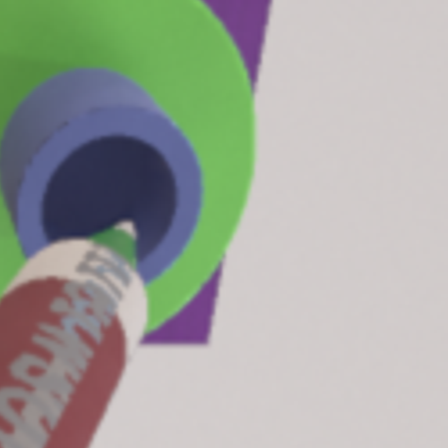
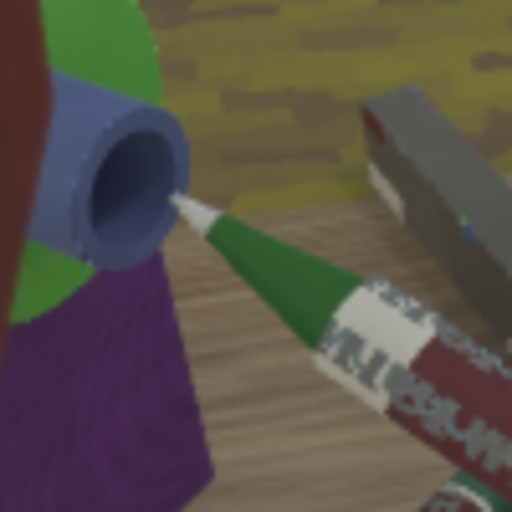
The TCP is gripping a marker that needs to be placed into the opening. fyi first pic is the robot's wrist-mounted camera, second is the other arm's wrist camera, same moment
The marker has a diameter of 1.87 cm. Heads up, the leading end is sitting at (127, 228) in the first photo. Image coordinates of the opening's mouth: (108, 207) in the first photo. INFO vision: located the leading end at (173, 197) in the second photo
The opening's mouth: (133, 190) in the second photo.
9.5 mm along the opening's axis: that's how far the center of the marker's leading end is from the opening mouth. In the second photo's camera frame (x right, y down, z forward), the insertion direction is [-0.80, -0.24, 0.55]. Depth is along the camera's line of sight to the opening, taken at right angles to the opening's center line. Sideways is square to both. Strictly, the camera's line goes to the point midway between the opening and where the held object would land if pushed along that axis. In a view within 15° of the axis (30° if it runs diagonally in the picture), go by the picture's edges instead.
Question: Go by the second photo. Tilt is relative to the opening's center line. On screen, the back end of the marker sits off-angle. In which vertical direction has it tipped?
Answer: Down

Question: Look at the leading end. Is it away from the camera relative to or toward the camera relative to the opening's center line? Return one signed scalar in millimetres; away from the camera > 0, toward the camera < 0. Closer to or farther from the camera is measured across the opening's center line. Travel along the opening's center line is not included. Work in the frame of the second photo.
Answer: -0.6

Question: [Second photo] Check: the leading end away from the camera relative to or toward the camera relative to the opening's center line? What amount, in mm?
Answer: Toward, 0.6 mm

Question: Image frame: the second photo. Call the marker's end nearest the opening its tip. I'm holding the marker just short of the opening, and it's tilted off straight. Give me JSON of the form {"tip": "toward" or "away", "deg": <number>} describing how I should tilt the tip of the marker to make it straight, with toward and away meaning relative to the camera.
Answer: {"tip": "away", "deg": 15}

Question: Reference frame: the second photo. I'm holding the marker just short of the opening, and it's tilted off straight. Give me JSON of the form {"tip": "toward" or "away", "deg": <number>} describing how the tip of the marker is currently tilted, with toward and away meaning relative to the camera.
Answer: {"tip": "toward", "deg": 15}
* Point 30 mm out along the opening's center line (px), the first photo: (143, 266)
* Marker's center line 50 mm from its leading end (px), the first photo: (59, 339)
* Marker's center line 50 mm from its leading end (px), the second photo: (399, 358)
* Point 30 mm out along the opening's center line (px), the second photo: (261, 240)
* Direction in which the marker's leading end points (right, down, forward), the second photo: [-0.79, -0.51, 0.33]
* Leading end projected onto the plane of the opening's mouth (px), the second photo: (134, 182)
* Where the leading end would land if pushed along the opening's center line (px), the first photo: (116, 210)
